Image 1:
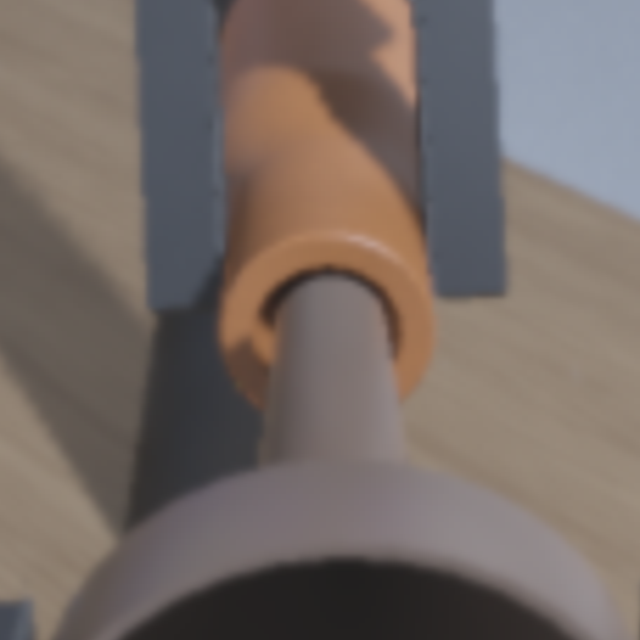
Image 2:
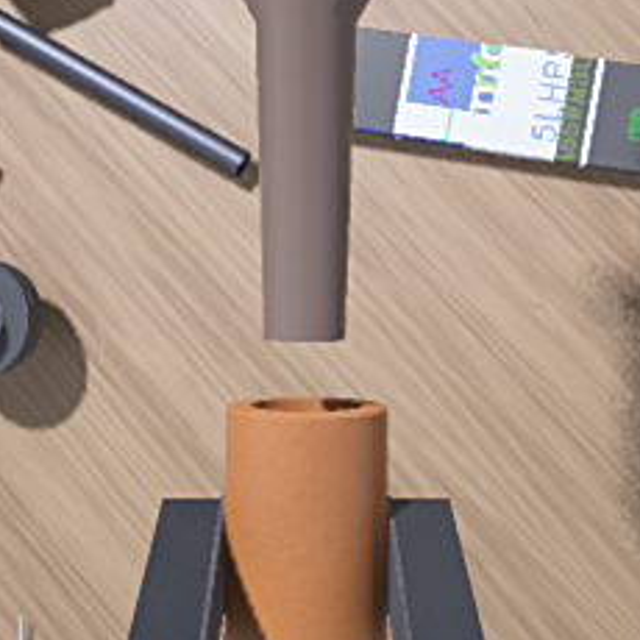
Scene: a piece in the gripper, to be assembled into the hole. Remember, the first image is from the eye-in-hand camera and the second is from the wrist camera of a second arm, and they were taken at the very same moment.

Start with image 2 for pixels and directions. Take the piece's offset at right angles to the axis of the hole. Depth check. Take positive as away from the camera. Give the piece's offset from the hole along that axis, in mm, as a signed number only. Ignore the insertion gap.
-4
